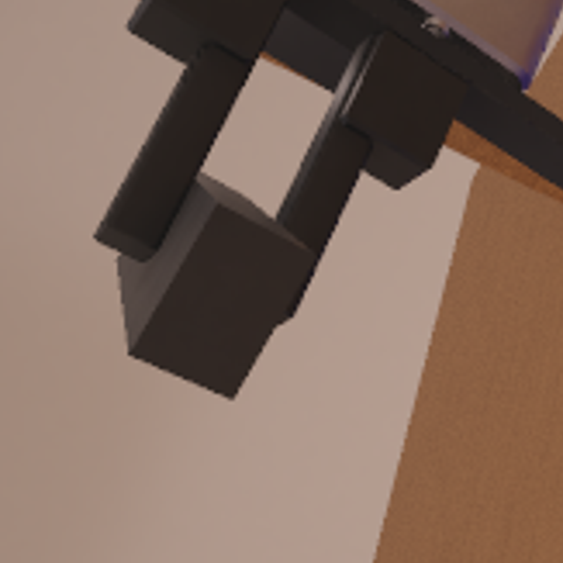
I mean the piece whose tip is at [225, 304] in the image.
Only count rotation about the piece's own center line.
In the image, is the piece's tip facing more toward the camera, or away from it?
toward

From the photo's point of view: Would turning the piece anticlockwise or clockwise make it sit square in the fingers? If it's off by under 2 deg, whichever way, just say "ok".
ok
